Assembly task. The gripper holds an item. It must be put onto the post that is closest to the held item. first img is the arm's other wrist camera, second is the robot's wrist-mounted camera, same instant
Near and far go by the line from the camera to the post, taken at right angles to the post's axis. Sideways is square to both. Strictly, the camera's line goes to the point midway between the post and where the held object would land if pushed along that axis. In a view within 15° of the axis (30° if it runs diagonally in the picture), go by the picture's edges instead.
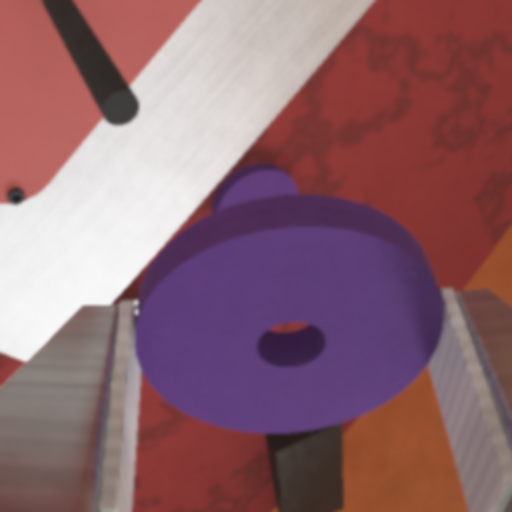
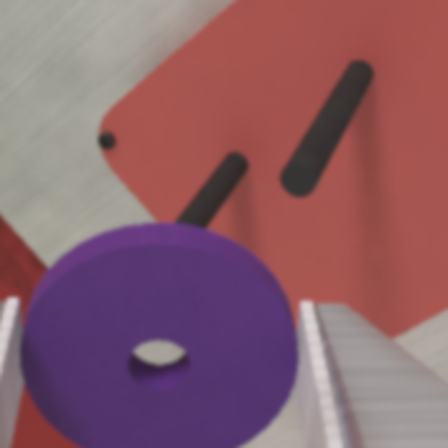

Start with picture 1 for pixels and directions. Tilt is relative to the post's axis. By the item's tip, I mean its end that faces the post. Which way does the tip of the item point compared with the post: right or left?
Right

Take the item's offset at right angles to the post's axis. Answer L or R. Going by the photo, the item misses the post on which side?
R

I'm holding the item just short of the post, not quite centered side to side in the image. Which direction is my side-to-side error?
Rightward.

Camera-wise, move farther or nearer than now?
Nearer

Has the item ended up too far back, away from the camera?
Yes
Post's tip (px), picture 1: [120, 108]
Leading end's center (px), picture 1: [287, 310]
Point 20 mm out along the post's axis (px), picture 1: [161, 174]
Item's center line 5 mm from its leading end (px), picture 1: [291, 344]
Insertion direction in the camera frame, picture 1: [-0.37, -0.41, 0.84]
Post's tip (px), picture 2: [297, 180]
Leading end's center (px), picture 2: [159, 339]
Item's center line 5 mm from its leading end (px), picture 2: [159, 365]
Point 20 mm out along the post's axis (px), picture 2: [263, 239]
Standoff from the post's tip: 49 mm
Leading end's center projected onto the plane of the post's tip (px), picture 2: [271, 169]
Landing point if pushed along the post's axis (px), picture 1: [148, 109]
